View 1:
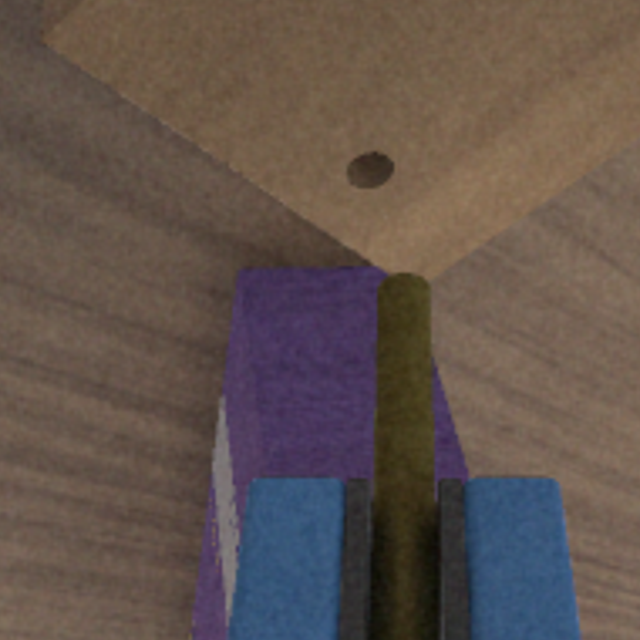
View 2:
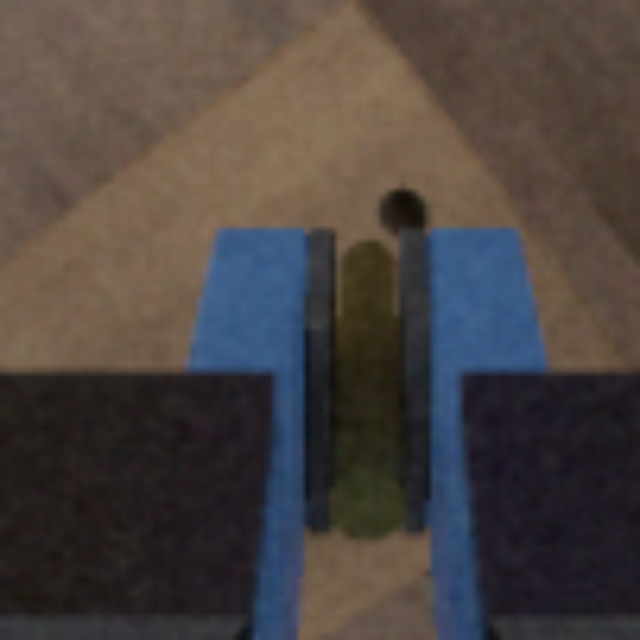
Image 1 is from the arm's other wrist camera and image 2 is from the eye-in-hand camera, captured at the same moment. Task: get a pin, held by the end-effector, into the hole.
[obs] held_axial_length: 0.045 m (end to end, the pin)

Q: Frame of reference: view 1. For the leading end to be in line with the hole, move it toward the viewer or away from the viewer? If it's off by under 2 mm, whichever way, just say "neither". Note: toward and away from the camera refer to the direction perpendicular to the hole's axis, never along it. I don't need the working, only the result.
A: neither
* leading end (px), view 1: (404, 289)
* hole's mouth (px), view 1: (370, 171)
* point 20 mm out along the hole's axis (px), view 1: (416, 328)
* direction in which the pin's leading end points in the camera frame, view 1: [0.00, -0.76, 0.65]
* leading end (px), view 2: (367, 266)
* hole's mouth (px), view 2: (403, 213)
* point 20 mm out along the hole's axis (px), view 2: (354, 282)
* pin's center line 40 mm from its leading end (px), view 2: (367, 468)
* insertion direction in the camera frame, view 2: [0.22, -0.25, 0.94]
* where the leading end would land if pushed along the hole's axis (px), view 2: (404, 213)
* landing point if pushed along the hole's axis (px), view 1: (369, 171)
